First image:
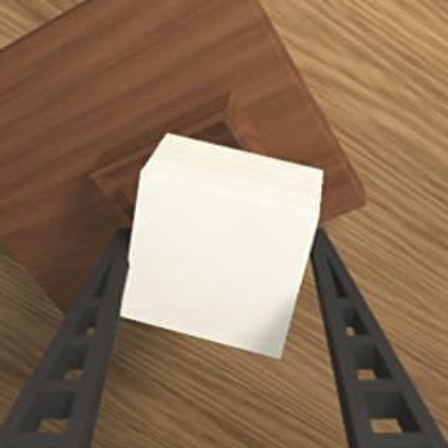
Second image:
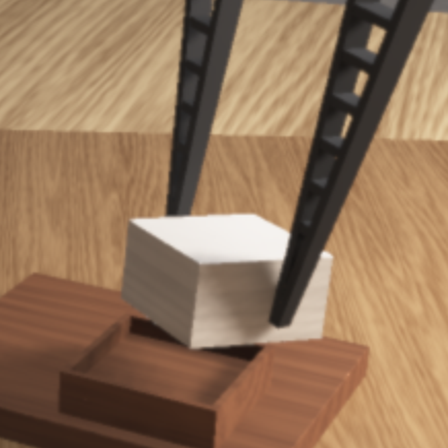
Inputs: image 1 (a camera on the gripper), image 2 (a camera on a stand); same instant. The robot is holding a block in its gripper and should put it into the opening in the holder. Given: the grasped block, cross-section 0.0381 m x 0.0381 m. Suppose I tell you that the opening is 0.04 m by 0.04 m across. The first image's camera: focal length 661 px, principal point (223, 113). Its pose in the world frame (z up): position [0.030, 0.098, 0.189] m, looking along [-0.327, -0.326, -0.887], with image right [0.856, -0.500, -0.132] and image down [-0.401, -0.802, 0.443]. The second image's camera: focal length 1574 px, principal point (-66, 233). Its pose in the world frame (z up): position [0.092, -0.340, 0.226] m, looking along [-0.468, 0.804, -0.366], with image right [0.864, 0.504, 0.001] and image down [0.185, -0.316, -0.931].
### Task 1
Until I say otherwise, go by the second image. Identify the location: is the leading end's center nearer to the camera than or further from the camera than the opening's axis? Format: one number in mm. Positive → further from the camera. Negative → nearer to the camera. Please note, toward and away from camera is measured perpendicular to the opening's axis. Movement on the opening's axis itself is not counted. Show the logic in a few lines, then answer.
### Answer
The second image: leading end at (218, 317), opening at (169, 358)
The first image: leading end at (229, 219), opening at (197, 206)
Let g be the gap along the axis, d the offset away from the second image's camera, and s the offset to the right in the second image
s ≈ 12.2 mm
In the second image it looks 11.3 mm out along the axis: 0.9 g + 0.43 d - 0.01 s = 11.3
In the first image it looks 8.6 mm across the axis (right is positive): -0.9 d + 0.43 s = 8.6
Solving: g = 14.5 mm, d = -3.7 mm
Answer: -3.7
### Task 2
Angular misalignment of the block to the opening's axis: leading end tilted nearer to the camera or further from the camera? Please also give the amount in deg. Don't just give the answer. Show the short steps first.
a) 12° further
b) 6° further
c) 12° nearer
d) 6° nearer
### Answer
Leading end at (218, 317)
20 mm back along its center line: (227, 244)
If it were straight, that would be at (223, 246)
The difference has a component of 2.8 px further from the camera
At about 1.43 px/mm, that's 2.8 / 1.43 = 2.0 mm
Its back end leans asin(2.0 / 20) = 6° that way, so its leading end points nearer to the camera
Answer: d
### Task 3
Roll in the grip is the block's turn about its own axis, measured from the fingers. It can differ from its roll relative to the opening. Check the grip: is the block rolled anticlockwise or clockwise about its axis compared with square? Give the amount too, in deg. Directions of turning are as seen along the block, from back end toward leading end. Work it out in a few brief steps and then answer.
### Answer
Across its leading end, its midline runs from (154, 322) to (280, 313)
Square in the fingers, that would run from (161, 326) to (273, 309)
So it's rolled about 10° clockwise
Answer: clockwise, 10°
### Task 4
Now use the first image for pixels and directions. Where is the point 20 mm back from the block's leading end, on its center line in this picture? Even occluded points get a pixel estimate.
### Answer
(214, 264)
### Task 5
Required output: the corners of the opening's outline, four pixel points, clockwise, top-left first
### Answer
(99, 177), (223, 119), (296, 235), (175, 281)
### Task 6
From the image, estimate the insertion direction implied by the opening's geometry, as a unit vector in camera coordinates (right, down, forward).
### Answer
[0.13, -0.44, 0.89]
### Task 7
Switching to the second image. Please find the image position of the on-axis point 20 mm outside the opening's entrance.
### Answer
(173, 289)
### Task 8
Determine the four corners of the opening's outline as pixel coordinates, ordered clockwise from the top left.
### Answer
(69, 369), (130, 315), (265, 346), (212, 405)
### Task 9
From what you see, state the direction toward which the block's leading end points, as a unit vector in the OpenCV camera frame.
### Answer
[-0.06, 0.96, 0.28]
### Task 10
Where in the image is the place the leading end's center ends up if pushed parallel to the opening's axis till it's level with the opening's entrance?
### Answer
(214, 367)
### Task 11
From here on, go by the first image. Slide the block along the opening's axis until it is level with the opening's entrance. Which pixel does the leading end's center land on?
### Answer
(236, 187)
